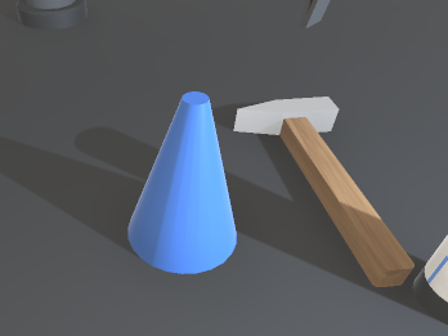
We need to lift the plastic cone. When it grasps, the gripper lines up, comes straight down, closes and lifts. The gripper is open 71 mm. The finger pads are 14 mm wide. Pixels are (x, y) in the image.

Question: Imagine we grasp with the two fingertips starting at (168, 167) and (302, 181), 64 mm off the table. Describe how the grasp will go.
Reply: A finger hits the plastic cone on the way in.
